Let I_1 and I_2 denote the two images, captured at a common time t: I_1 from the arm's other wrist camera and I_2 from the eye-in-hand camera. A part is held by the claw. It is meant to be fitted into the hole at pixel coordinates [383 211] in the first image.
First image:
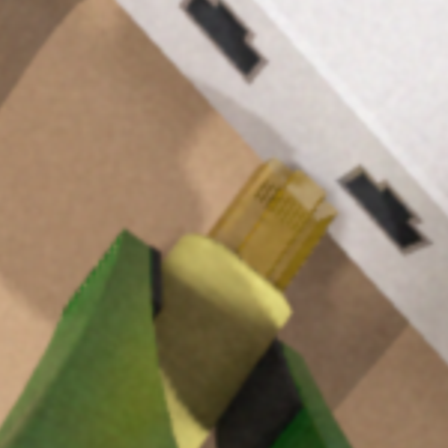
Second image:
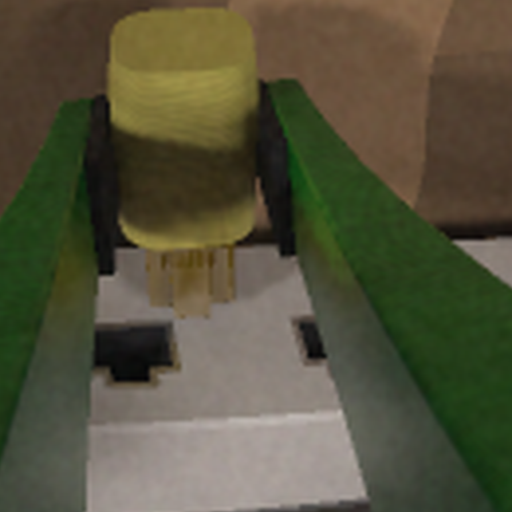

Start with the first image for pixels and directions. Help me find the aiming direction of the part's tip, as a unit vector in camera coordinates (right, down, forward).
[0.55, -0.78, 0.30]

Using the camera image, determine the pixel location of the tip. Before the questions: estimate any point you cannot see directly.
[298, 187]

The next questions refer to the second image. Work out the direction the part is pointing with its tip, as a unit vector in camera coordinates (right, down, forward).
[-0.03, 0.77, 0.64]

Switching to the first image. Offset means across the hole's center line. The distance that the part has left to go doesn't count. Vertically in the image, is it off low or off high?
High

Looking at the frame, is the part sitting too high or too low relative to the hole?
Too high

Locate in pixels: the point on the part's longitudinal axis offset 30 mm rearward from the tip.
[171, 364]

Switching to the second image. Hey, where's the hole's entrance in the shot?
[126, 347]

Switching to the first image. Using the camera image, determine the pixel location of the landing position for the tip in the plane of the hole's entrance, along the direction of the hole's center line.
[314, 172]

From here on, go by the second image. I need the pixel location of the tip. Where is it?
[189, 287]

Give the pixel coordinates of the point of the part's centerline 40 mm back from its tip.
[182, 64]

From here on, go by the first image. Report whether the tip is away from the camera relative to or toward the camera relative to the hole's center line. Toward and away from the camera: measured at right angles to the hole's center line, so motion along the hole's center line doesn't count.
away

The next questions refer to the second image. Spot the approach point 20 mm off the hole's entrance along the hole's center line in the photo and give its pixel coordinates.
[143, 250]

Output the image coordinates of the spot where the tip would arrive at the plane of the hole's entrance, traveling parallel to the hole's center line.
[186, 302]

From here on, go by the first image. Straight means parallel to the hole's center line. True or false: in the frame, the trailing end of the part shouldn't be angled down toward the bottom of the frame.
True

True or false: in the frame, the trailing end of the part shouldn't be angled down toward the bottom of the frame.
True
